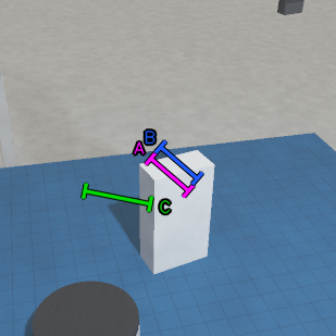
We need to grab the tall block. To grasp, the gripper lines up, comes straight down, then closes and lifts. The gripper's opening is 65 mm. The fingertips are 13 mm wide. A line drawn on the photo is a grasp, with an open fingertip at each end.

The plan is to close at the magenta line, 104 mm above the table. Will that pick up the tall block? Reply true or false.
true
